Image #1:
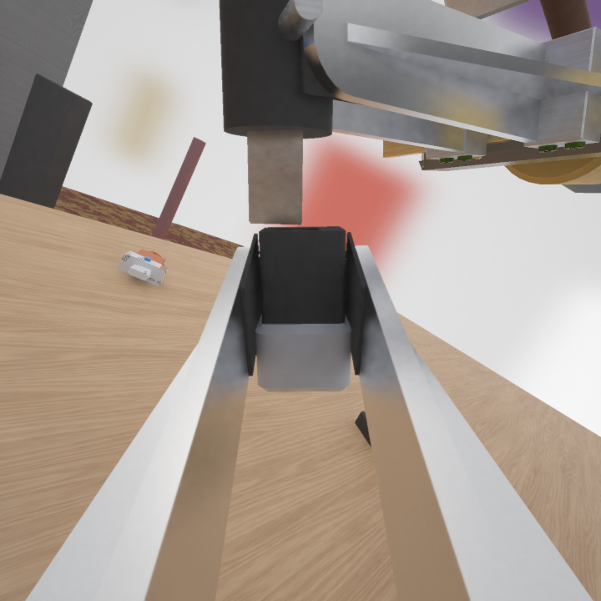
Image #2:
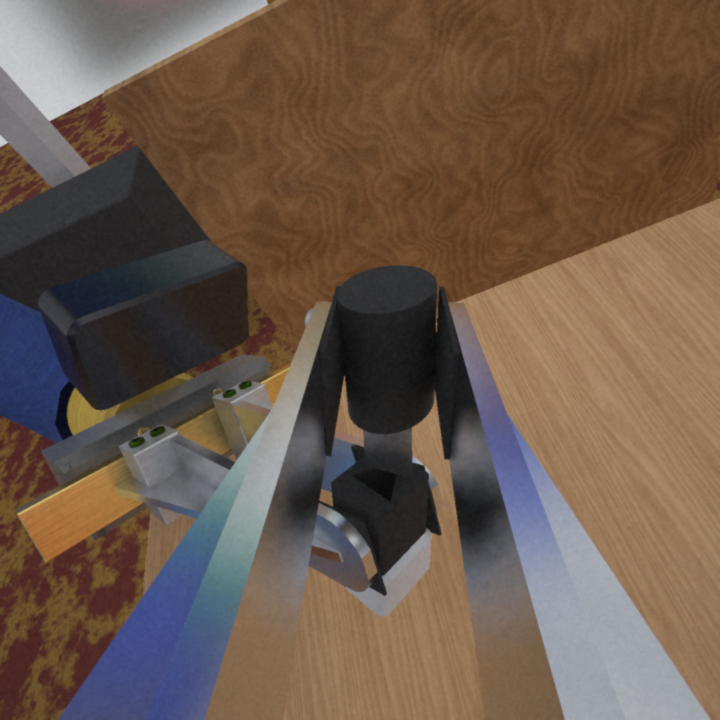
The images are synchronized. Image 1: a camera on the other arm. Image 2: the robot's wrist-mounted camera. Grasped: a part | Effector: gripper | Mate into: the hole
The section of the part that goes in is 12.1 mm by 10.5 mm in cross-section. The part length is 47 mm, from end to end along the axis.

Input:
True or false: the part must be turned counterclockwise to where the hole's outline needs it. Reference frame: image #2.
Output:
False

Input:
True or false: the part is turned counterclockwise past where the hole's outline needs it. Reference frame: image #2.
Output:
True

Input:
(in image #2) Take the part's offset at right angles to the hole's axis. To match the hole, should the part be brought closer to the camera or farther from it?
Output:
Closer

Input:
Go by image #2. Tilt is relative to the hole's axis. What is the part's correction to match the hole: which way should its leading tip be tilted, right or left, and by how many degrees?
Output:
Left, 2 degrees

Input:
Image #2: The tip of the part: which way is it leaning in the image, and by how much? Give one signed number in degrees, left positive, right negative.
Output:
-2°

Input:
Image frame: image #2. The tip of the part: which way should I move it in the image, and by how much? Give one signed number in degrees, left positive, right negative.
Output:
2°

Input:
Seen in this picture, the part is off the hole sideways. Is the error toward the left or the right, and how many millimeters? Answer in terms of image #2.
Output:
Toward the right, 3.3 mm
